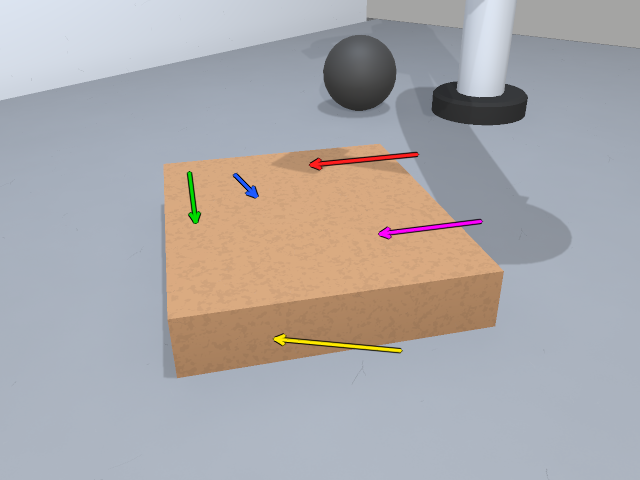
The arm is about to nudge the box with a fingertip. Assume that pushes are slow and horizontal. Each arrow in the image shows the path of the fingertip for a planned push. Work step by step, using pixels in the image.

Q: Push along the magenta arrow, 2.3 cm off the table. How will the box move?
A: Center of mass: (303, 232)
Path: (480, 221) to (380, 233)
Looking along the push, its line passes 2.7 cm left of the center of mass.
Pushing on the left turns it clockwise.
Answer: It slides, and turns clockwise by about 15° (seen from above).
